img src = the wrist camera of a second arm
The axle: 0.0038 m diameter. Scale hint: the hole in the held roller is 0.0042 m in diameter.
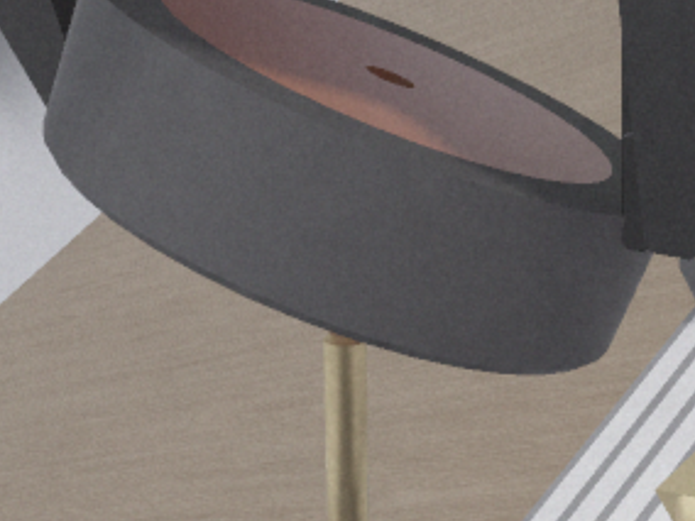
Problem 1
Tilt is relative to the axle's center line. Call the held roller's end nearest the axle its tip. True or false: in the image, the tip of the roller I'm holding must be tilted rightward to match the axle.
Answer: True

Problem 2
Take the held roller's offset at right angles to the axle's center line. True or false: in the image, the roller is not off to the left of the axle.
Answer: False

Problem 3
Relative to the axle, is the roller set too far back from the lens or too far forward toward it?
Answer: Too far forward toward the lens, 1.2 mm.

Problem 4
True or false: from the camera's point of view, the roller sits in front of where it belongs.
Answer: True
